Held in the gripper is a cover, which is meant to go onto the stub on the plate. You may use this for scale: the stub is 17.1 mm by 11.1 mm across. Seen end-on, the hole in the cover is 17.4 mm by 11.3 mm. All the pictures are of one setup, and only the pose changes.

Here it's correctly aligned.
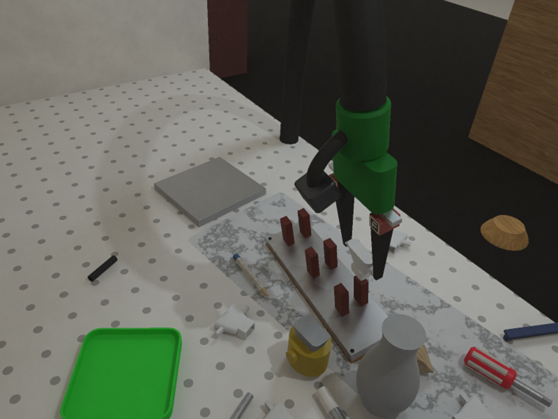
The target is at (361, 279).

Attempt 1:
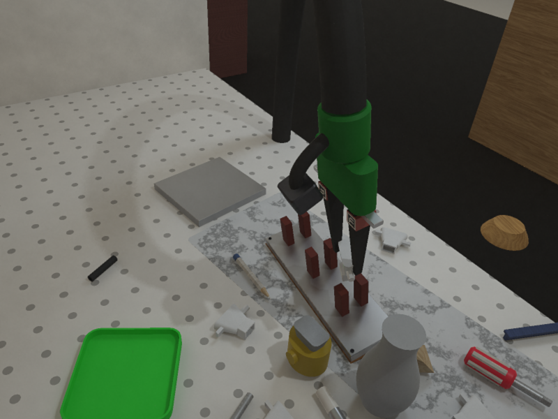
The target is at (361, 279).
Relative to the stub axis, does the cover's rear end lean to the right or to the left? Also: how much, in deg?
0°
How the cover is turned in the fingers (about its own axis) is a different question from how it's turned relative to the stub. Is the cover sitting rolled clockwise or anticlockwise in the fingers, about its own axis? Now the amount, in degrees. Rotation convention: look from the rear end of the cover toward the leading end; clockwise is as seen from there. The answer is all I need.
23° clockwise
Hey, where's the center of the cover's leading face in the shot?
(347, 274)
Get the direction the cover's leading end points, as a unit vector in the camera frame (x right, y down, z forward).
[0.11, 0.73, 0.68]

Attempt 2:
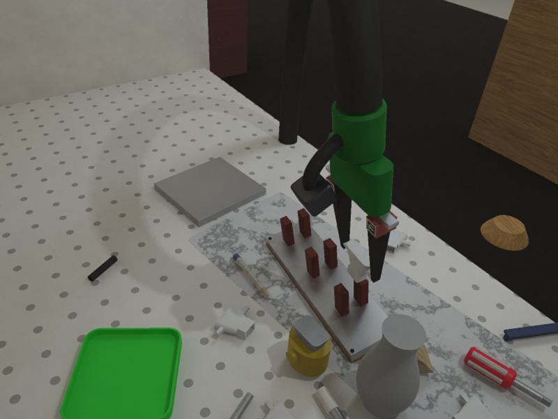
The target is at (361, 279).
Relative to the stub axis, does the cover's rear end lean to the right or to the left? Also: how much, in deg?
6° right
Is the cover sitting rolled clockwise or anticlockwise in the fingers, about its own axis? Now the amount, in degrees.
0°
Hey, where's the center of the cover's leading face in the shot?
(356, 275)
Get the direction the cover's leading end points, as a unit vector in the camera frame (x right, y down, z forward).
[0.01, 0.74, 0.67]

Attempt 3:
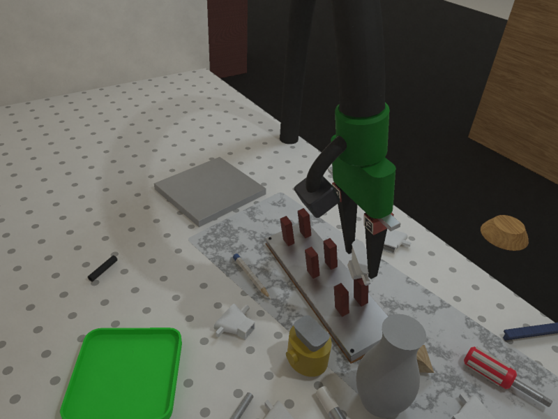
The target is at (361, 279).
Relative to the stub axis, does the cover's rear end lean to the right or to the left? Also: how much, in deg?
12° right
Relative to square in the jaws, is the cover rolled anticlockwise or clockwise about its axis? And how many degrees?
14° clockwise
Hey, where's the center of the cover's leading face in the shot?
(355, 270)
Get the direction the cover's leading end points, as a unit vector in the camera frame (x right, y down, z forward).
[-0.07, 0.54, 0.84]

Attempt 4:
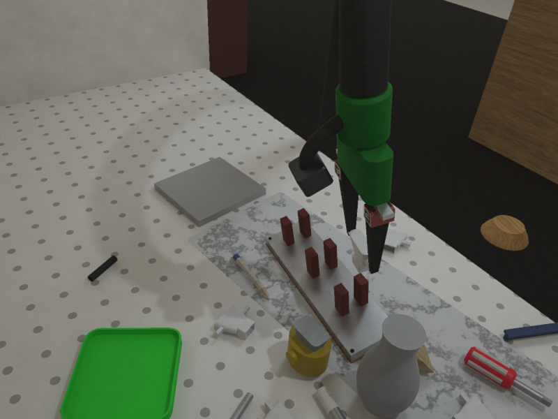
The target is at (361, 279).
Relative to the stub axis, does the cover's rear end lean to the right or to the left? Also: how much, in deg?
0°
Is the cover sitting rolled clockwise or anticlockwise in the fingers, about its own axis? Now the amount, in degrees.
0°
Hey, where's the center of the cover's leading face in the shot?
(361, 265)
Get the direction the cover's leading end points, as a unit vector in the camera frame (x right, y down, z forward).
[0.12, 0.76, 0.64]

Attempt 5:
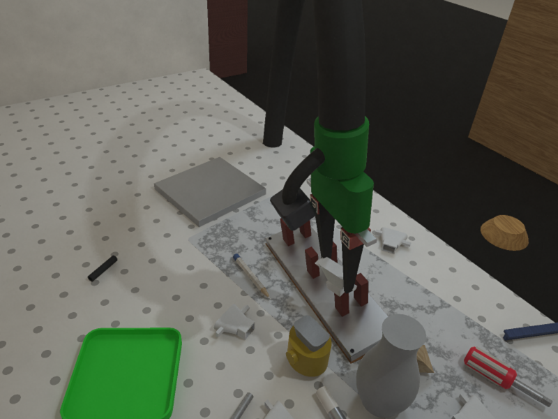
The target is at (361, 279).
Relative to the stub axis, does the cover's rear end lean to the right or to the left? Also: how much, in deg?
3° left
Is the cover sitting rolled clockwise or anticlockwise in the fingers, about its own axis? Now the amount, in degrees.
17° anticlockwise
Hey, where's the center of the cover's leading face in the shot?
(337, 288)
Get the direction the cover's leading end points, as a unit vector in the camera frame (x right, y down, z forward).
[0.17, 0.71, 0.68]

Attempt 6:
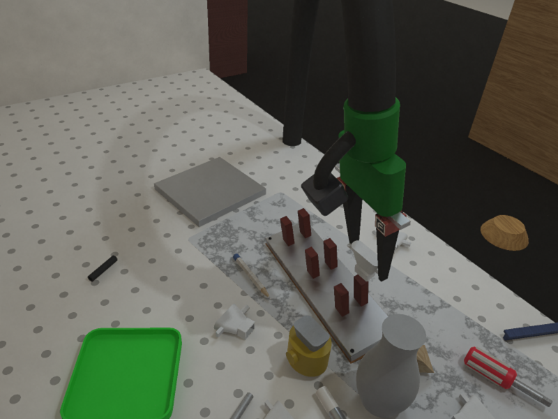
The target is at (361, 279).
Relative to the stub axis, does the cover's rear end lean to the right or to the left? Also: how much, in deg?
3° right
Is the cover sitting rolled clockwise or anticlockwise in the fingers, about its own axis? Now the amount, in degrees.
10° anticlockwise
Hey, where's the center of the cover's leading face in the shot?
(364, 273)
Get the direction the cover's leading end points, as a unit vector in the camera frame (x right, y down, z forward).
[0.07, 0.68, 0.73]

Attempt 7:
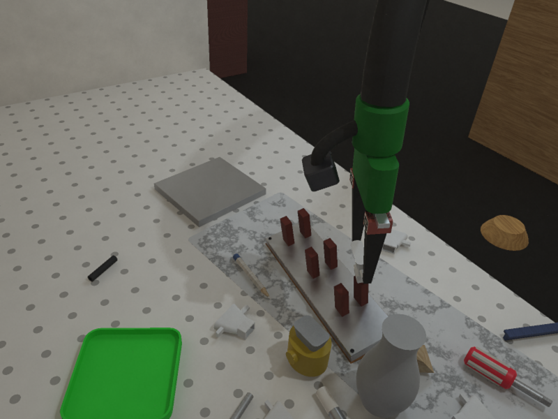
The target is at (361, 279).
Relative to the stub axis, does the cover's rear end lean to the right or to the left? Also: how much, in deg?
5° left
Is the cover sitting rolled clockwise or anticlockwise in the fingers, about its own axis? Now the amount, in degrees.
0°
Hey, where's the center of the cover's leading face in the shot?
(361, 276)
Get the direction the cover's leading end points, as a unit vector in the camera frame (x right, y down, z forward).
[0.18, 0.80, 0.57]
